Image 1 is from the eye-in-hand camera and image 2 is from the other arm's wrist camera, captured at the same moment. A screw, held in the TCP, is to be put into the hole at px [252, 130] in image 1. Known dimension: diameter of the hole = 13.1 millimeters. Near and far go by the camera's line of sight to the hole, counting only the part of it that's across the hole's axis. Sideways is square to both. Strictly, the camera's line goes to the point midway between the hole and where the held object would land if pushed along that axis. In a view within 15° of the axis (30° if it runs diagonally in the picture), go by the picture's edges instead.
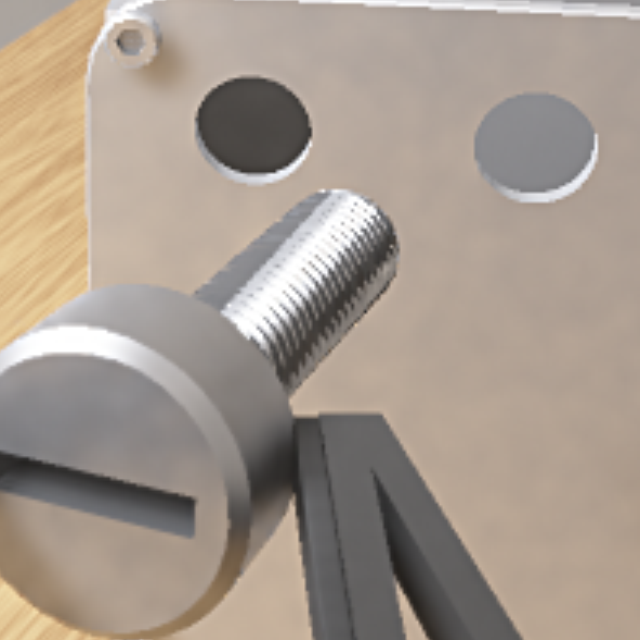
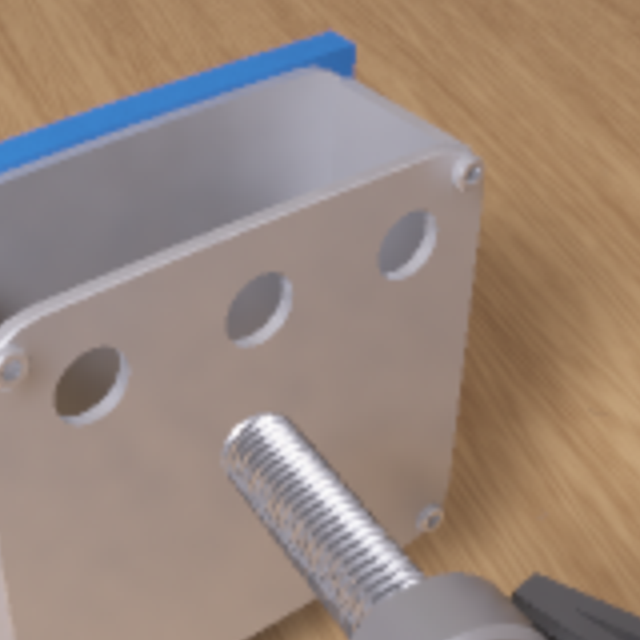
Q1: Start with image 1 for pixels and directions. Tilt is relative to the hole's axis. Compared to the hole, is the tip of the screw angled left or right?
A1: Right.
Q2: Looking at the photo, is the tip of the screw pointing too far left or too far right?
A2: It's pointing too far right.
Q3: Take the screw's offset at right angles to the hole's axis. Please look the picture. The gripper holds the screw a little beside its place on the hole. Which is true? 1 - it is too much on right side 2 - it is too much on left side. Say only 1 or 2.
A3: 1
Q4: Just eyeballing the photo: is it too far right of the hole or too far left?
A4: It's too far right.
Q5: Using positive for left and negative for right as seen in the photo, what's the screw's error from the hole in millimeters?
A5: -11.1 mm
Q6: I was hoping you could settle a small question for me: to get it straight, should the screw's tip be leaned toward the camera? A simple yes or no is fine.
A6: Yes
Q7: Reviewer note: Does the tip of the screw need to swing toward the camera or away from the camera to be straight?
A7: The tip needs to swing 7.1° toward the camera.
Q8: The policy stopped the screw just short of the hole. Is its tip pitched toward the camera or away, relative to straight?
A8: Its tip is pitched away from the camera.
